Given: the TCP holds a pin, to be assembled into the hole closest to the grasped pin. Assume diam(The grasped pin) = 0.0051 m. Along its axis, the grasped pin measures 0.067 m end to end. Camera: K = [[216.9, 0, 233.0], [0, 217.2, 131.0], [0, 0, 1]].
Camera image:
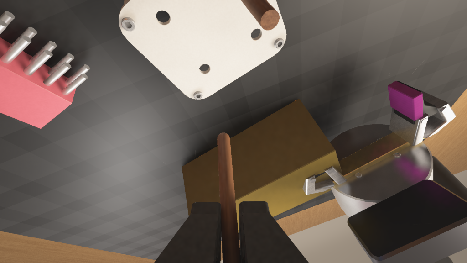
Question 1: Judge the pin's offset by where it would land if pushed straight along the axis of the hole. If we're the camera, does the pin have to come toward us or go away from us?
toward us
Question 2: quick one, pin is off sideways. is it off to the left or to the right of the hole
to the left
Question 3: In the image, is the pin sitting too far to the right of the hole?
No
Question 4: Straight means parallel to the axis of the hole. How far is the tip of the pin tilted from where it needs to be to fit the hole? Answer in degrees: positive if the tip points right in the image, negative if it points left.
+11°
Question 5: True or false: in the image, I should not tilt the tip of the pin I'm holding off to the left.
False
